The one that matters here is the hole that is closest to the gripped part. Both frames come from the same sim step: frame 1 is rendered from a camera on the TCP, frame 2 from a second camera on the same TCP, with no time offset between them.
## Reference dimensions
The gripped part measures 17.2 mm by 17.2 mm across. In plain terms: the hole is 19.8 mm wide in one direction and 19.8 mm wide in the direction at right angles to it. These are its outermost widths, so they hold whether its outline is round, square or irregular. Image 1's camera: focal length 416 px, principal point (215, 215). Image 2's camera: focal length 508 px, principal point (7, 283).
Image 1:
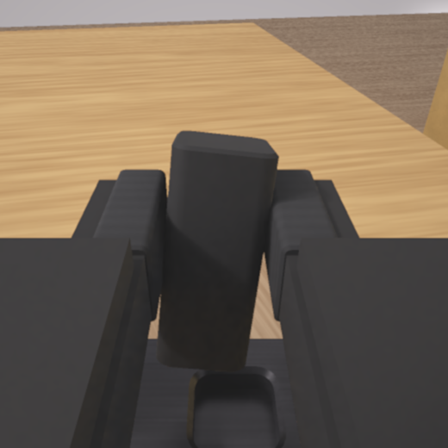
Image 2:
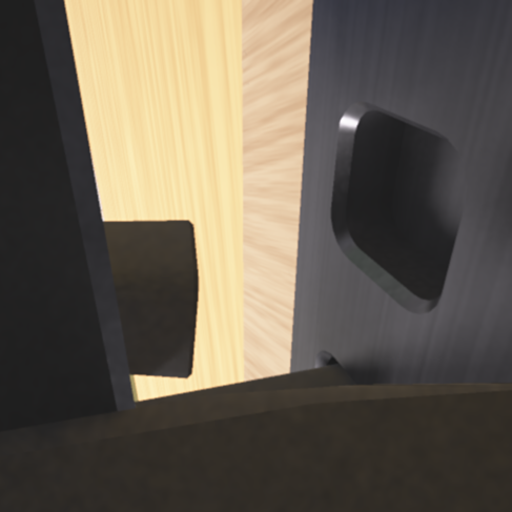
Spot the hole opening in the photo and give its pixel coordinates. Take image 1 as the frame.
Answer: (235, 407)
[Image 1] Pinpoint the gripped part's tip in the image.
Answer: (201, 342)
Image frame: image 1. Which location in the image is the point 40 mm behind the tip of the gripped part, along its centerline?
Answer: (224, 148)
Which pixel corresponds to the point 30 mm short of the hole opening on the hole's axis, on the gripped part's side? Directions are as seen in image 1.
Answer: (239, 319)
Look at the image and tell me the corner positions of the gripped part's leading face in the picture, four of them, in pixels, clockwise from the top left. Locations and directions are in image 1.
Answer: (166, 317), (237, 323), (243, 372), (157, 366)
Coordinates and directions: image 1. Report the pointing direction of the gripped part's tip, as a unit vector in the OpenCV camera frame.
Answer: [-0.11, 0.94, 0.33]
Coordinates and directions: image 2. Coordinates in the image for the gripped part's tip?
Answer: (192, 297)
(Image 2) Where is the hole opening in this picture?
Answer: (384, 206)
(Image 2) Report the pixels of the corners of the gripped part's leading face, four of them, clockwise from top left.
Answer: (193, 217), (199, 283), (192, 382), (187, 308)
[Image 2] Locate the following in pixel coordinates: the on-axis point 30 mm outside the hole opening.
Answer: (138, 260)
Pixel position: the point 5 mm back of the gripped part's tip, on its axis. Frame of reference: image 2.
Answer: (154, 296)
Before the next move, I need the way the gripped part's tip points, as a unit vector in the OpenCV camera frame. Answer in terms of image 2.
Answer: [0.96, 0.02, -0.28]
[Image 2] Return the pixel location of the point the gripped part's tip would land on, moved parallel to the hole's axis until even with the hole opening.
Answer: (378, 259)
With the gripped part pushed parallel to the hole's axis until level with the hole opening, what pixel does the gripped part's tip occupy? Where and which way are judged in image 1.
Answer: (203, 408)
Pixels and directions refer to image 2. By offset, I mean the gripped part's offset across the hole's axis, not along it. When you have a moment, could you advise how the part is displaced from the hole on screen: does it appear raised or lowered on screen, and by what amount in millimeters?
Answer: Lowered, 6 mm
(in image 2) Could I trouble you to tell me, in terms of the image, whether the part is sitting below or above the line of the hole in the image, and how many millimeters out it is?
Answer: Below, 6 mm
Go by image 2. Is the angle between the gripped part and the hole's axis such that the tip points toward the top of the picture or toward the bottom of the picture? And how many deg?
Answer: Down, 14°
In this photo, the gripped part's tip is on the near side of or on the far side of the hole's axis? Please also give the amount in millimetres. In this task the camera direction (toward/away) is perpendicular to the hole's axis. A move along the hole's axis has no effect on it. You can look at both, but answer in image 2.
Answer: Far side, 4 mm
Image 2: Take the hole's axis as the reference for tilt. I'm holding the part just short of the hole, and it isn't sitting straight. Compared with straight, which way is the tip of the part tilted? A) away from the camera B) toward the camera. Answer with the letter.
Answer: B
